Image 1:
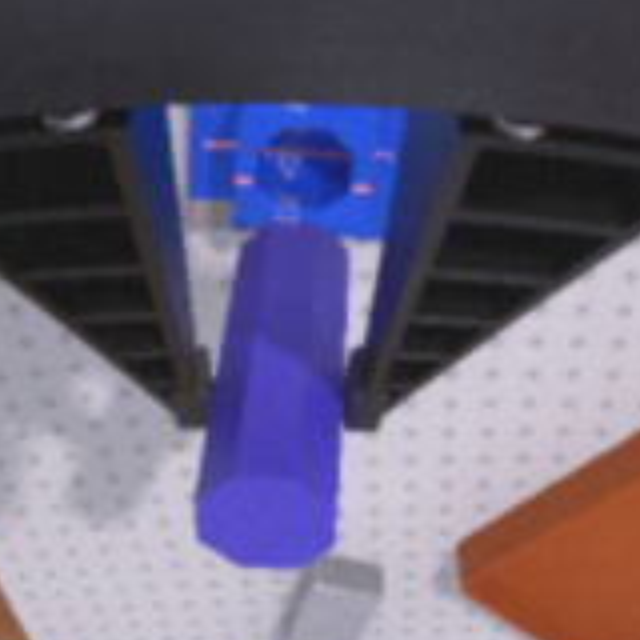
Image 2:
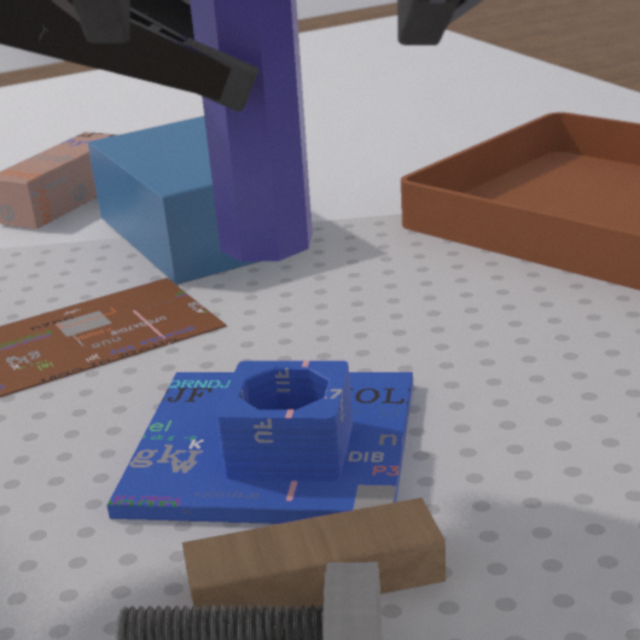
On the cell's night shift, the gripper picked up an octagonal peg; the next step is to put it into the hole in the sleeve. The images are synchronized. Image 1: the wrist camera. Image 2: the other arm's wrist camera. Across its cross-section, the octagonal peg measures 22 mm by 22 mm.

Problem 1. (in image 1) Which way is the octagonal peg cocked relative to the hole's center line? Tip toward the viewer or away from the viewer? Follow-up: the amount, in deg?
Toward, 1 degree
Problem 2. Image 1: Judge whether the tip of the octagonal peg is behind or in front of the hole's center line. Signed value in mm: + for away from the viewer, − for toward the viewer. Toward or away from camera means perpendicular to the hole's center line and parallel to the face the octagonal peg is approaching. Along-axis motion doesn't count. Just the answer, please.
-0.3
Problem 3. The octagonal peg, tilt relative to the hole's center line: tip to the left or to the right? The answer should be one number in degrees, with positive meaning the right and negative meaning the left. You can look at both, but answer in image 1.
3
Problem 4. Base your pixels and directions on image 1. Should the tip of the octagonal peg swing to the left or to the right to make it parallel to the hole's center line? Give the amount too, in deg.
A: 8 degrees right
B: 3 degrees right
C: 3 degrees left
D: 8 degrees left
C
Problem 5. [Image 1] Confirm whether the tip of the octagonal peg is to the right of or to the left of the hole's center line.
Left
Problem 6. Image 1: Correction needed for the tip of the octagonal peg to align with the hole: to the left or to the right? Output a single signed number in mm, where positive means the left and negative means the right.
-1.9
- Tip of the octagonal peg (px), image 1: (294, 265)
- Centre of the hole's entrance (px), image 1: (304, 171)
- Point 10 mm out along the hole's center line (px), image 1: (304, 191)
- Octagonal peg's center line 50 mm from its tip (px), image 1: (275, 433)
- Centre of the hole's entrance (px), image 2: (284, 387)
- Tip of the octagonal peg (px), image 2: (266, 242)
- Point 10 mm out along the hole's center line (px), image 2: (280, 354)
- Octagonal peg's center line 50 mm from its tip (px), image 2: (247, 36)
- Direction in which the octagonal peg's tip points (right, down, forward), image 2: [0.09, 0.82, 0.56]
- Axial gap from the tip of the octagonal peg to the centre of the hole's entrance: 42.6 mm
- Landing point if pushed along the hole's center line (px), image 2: (282, 391)
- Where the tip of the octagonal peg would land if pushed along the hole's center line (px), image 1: (296, 170)
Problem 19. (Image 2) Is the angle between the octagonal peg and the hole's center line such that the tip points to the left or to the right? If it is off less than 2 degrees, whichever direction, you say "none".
none
